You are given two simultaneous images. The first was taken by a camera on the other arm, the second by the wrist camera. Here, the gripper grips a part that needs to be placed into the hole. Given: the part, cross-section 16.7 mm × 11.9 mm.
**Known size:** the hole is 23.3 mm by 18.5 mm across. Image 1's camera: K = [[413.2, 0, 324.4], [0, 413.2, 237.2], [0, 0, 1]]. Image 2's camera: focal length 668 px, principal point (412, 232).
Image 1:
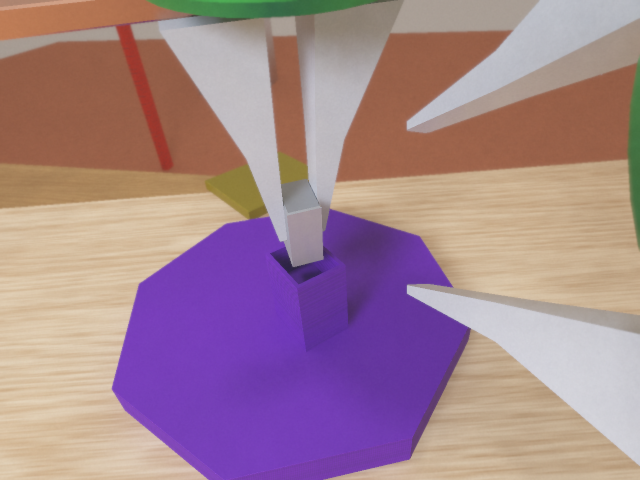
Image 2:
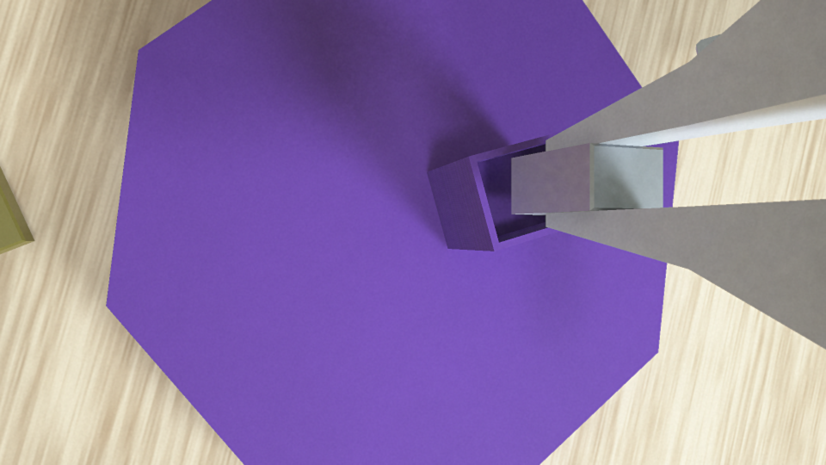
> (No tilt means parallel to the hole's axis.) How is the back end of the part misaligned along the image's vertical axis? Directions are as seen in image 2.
Tilted down

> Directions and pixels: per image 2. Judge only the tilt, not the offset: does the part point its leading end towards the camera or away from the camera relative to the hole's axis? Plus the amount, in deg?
towards, 9°

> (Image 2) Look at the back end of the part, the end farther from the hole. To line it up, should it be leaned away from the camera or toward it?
Toward it

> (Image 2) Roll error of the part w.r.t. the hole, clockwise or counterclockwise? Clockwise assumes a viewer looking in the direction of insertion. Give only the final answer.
clockwise

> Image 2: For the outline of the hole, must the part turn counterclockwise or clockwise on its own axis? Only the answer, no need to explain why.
counterclockwise

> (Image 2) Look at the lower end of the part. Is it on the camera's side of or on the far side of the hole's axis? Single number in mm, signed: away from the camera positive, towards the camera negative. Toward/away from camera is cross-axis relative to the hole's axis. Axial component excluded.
-0.3

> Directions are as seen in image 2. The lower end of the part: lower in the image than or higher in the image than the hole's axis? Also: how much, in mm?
0.0 mm
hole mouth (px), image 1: (303, 258)
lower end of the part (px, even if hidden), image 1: (302, 248)
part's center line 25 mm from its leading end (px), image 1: (297, 199)
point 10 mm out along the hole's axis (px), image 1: (301, 238)
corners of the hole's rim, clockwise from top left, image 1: (269, 253), (308, 236), (339, 264), (298, 284)
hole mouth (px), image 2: (535, 188)
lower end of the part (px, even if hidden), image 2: (543, 187)
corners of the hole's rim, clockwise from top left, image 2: (476, 161), (570, 135), (591, 214), (498, 242)
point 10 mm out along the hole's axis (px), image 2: (554, 185)
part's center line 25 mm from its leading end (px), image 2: (621, 178)
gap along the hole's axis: 4.8 mm
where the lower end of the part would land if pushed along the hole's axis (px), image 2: (534, 189)
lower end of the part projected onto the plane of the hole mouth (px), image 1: (303, 258)
